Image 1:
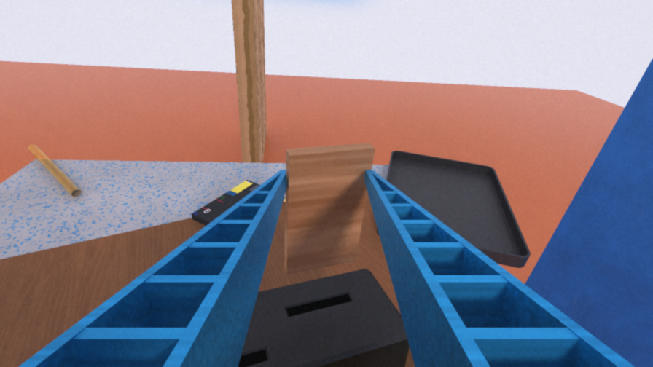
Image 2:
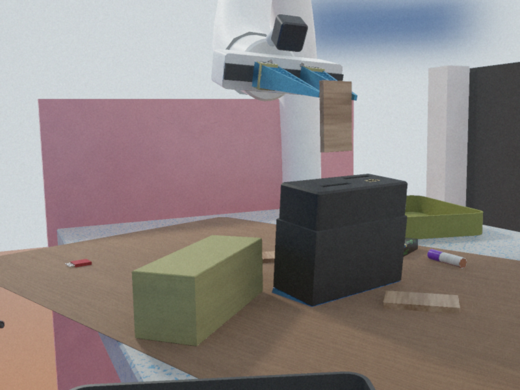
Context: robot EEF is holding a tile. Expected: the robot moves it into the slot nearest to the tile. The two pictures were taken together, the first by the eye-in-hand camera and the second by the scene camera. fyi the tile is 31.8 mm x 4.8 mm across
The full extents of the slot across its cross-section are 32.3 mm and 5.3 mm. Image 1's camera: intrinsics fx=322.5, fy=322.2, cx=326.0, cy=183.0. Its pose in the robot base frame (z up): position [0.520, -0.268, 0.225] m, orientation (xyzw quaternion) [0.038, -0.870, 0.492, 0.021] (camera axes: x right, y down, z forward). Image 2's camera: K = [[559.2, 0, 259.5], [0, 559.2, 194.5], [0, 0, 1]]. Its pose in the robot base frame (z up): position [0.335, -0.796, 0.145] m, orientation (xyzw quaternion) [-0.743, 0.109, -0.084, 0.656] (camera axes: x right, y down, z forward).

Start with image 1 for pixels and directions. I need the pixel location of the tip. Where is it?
[320, 264]

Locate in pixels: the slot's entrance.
[319, 303]

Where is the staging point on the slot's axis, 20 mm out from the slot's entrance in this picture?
[321, 271]

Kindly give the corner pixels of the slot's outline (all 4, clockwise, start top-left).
[286, 307], [348, 292], [352, 300], [288, 315]

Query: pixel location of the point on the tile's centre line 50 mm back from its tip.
[330, 165]

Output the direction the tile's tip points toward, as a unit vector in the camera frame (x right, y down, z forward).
[-0.08, 0.85, 0.52]

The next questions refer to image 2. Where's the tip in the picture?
[336, 151]

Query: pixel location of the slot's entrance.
[335, 184]

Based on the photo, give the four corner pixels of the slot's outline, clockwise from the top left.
[318, 185], [346, 182], [351, 183], [323, 186]

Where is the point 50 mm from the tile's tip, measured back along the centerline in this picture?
[335, 89]

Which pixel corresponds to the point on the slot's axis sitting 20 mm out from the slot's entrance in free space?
[336, 160]

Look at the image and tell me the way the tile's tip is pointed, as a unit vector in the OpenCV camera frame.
[0.03, 0.99, 0.12]

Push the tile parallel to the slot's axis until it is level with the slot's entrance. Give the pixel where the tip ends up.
[334, 184]

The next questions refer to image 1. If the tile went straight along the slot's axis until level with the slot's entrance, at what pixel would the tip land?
[318, 308]

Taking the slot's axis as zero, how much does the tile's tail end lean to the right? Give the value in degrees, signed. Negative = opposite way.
2

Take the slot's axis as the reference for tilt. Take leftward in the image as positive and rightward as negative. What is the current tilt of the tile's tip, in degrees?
2°

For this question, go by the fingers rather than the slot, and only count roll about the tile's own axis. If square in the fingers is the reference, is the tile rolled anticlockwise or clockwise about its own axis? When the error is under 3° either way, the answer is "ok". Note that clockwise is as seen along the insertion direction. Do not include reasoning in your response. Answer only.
anticlockwise

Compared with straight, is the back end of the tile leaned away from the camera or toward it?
Toward the camera

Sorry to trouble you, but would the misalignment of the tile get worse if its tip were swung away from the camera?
Yes

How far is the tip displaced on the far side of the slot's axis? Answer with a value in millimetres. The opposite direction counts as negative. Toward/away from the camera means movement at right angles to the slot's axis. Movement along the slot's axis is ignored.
-2.9

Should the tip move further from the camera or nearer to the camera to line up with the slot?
further
